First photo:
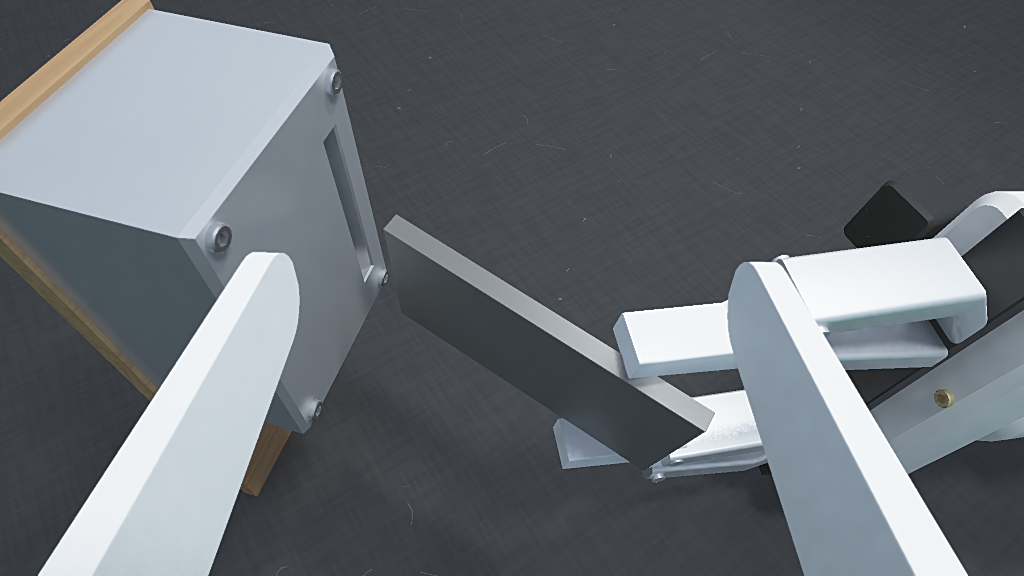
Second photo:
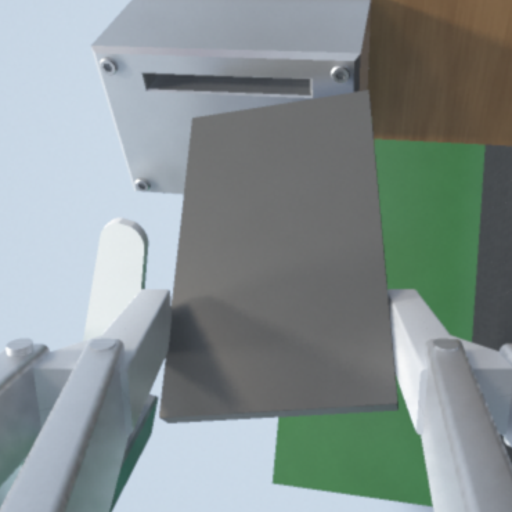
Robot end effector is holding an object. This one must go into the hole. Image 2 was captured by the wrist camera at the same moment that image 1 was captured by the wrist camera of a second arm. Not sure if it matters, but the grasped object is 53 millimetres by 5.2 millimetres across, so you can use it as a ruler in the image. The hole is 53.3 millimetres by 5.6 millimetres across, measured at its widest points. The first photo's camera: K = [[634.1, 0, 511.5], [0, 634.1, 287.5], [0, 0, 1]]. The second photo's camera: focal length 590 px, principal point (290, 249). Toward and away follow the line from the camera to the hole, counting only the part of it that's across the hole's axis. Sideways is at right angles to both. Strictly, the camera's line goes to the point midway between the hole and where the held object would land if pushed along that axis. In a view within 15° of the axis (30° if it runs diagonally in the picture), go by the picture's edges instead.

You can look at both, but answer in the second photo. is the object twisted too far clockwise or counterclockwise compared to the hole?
counterclockwise
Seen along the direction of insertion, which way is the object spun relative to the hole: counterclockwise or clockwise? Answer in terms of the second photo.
It's spun counterclockwise.
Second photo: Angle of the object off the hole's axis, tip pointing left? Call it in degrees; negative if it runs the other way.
14
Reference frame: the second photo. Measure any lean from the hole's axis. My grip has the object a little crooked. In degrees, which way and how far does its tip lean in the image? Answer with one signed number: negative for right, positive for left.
14°
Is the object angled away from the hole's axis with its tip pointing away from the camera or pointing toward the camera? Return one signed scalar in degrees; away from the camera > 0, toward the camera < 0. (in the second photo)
-11
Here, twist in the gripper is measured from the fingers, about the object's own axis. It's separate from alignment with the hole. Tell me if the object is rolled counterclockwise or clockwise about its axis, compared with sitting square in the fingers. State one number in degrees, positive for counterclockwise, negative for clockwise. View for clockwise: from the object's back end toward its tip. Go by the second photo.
12
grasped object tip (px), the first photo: (398, 269)
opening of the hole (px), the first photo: (352, 212)
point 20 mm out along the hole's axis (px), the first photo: (422, 229)
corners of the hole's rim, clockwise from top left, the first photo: (335, 126), (372, 265), (365, 280), (324, 142)
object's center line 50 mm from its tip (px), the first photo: (546, 363)
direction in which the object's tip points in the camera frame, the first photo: [-0.84, -0.52, 0.18]
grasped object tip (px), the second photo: (280, 109)
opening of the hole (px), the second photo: (226, 85)
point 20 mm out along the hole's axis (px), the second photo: (209, 119)
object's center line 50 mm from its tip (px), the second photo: (278, 256)
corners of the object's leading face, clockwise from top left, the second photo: (192, 117), (368, 89), (370, 102), (198, 128)
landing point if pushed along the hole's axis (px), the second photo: (286, 91)
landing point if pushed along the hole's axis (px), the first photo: (362, 260)
